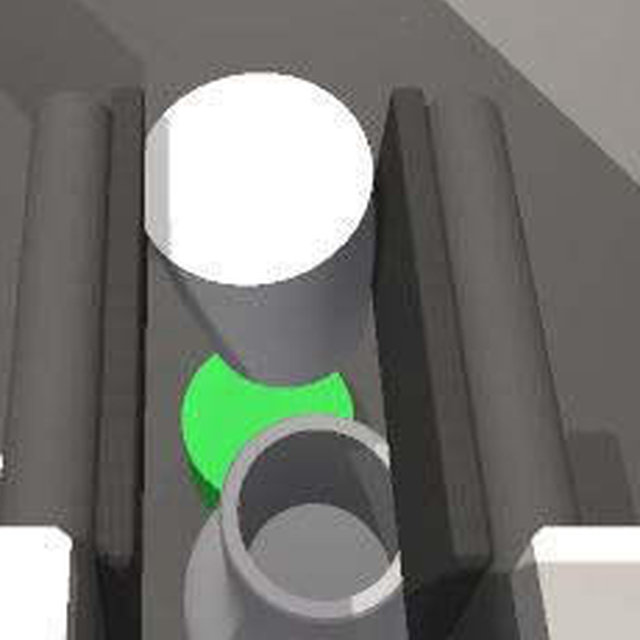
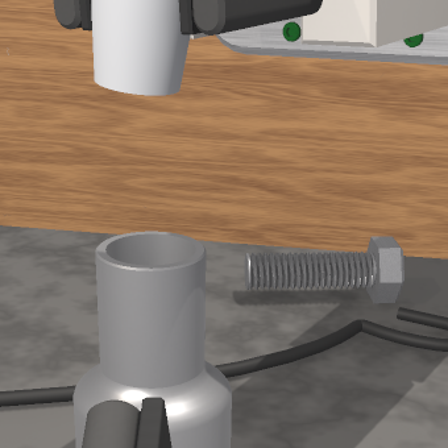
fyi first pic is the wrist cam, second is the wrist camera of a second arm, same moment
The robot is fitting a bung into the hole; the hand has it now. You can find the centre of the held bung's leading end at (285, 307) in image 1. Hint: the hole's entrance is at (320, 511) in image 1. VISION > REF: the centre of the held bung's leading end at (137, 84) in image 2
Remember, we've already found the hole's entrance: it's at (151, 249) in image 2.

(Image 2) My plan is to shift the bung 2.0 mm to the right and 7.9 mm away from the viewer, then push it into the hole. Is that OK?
Not yet. Tilt the bung's top 5 deg to the left and 2 deg away from the viewer, pivoting on its bottom. Then make that move, and push it straight in.
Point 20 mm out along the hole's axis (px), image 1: (323, 445)
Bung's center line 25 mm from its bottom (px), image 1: (252, 177)
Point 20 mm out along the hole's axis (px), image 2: (149, 154)
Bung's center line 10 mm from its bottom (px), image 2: (141, 28)
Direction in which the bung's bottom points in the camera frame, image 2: [-0.14, 0.89, 0.43]
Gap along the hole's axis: 35.1 mm
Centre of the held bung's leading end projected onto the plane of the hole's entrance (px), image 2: (141, 263)
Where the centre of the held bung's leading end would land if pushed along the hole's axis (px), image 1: (287, 445)
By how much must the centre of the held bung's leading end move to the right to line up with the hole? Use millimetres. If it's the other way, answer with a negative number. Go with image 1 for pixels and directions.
3.8
